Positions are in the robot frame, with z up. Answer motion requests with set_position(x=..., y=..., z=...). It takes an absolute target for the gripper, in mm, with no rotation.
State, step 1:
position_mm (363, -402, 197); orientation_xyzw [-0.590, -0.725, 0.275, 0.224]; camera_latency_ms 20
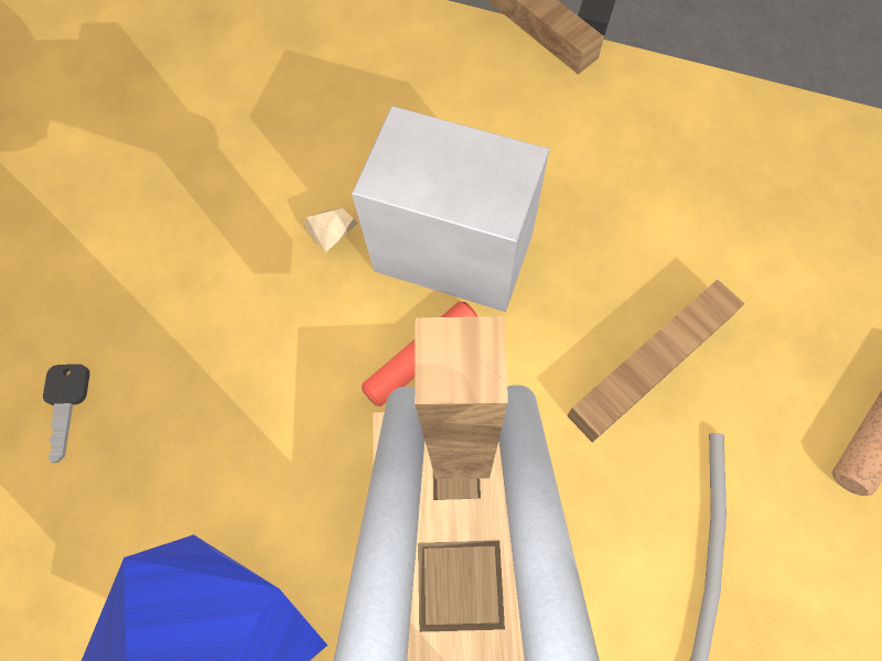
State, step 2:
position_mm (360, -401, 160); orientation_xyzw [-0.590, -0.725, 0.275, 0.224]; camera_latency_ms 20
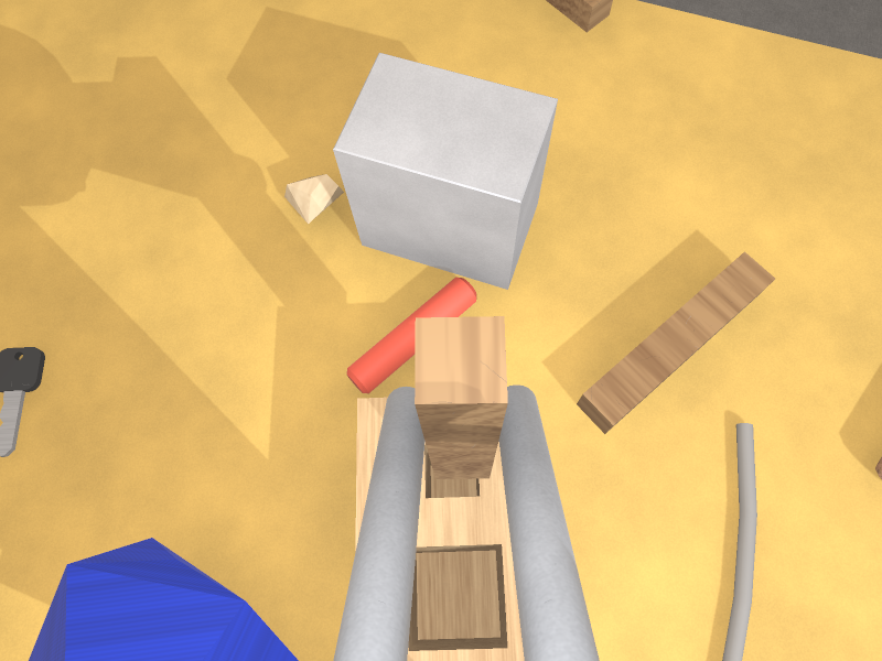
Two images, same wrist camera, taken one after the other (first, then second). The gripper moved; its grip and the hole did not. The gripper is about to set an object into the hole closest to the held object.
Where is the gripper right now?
(360, -401, 160)
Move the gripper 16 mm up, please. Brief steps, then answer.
Now at (360, -401, 160)
Move by (0, 0, 16)
x: 360 + 0 = 360
y: -401 + 0 = -401
z: 160 + 16 = 176
=> set_position(x=360, y=-401, z=176)
